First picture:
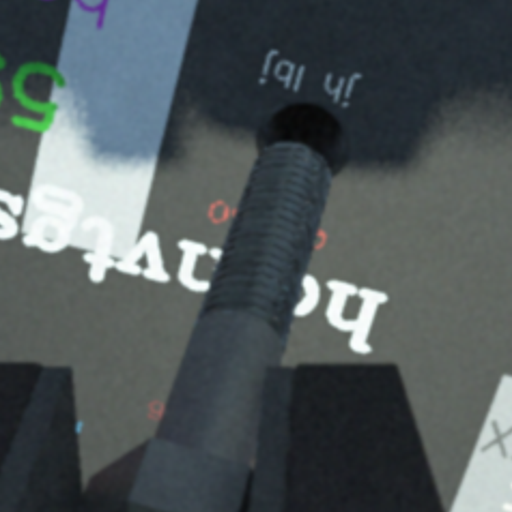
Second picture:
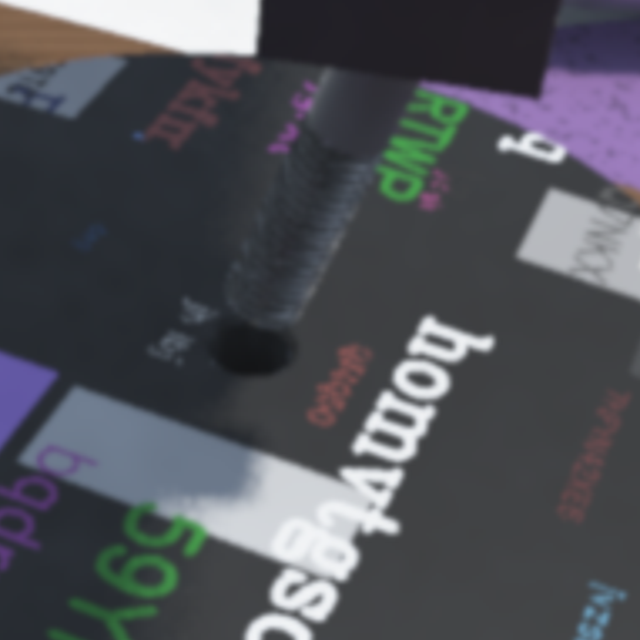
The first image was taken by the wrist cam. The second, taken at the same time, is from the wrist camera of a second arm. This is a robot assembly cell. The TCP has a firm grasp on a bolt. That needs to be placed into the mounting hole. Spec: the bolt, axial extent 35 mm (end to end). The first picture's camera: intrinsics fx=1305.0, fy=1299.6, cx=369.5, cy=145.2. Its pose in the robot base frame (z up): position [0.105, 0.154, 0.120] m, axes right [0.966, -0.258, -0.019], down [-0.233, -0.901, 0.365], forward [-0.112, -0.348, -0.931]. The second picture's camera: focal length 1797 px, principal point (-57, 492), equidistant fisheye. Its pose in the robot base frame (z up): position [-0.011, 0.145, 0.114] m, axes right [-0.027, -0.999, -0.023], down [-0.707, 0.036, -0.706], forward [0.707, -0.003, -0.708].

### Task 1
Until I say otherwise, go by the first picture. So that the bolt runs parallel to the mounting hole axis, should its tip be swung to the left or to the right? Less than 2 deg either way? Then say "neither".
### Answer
Left

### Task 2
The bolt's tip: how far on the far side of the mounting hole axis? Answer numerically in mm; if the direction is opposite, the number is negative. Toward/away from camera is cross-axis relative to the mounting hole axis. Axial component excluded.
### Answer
0.6

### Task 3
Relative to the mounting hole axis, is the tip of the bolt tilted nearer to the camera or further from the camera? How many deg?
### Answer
Nearer, 15 deg

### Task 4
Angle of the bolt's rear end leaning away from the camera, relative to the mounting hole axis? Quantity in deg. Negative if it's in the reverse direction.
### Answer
15
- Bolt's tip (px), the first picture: (292, 173)
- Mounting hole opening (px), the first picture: (303, 143)
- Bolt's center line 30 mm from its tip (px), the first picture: (186, 501)
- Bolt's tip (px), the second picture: (262, 299)
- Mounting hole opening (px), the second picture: (250, 345)
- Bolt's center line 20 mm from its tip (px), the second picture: (360, 102)
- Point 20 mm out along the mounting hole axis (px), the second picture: (276, 119)
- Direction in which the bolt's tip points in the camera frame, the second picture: [-0.19, 0.56, 0.81]
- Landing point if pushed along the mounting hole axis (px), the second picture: (256, 350)
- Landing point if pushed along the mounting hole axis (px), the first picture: (297, 148)
